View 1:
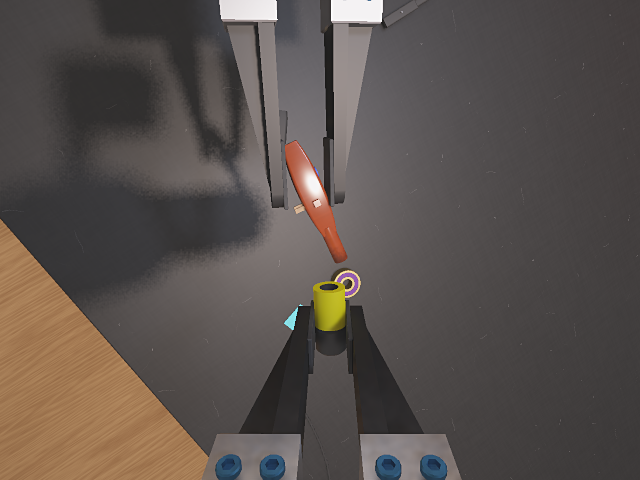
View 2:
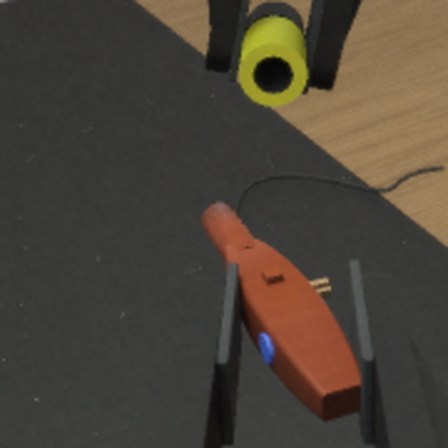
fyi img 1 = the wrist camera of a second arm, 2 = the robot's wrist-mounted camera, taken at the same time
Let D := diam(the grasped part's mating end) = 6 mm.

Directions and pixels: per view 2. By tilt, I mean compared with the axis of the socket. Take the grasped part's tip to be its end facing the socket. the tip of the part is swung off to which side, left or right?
left

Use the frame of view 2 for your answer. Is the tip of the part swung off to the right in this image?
No.

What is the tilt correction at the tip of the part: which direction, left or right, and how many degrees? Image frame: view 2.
Right, 21°

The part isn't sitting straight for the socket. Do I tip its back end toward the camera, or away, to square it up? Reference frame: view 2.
Away

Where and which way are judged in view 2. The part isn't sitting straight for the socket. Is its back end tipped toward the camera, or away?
Toward

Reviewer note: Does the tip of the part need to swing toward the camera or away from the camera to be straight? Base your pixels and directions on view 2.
The tip needs to swing 4° toward the camera.

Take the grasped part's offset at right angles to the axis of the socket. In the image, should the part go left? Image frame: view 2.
No

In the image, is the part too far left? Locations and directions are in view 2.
Yes

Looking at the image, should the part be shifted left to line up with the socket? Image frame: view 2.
No

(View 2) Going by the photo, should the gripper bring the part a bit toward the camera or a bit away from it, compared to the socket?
A bit toward the camera, 26.8 mm.
